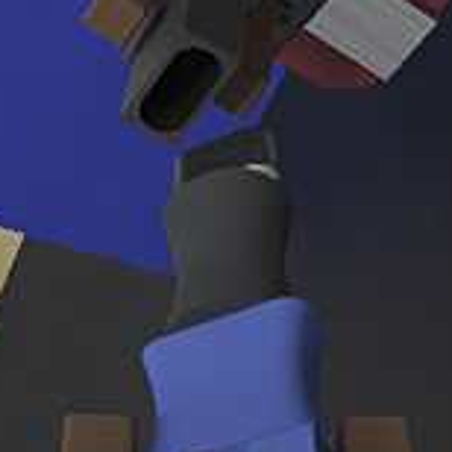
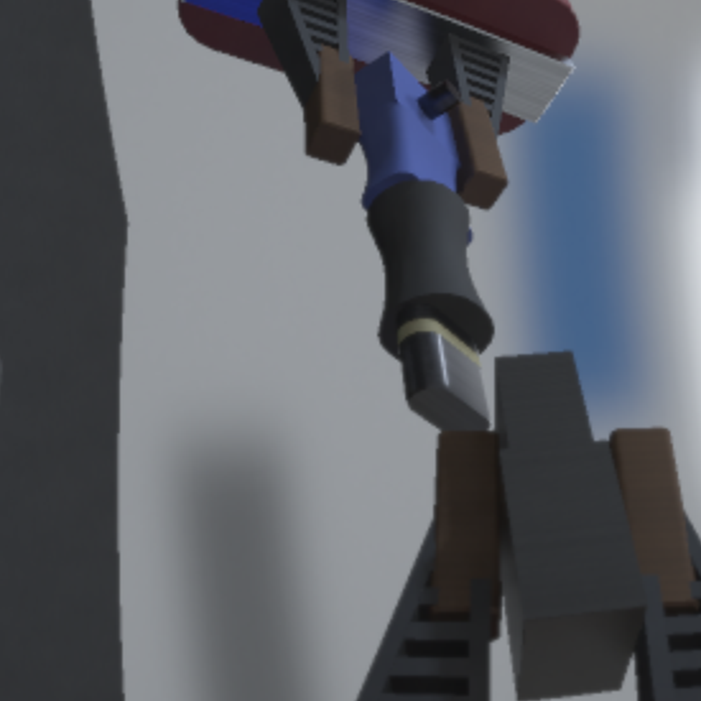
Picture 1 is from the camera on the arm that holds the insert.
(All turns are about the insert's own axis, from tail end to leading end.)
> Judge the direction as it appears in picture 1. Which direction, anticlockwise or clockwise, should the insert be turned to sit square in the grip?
Clockwise

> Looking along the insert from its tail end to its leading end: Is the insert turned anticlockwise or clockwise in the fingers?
Anticlockwise

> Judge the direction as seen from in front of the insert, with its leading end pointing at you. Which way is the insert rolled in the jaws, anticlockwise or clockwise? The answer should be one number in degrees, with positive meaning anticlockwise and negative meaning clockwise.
-27.4
